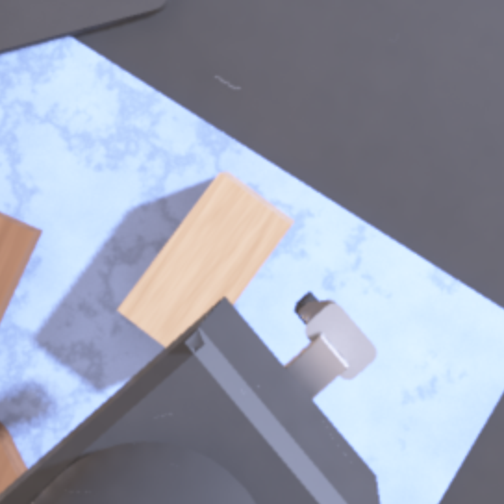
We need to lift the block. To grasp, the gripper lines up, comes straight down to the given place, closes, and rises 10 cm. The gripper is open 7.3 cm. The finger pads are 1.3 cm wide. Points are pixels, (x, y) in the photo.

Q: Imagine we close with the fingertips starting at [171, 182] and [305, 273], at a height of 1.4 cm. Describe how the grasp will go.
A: It's held firmly, and lifts cleanly.
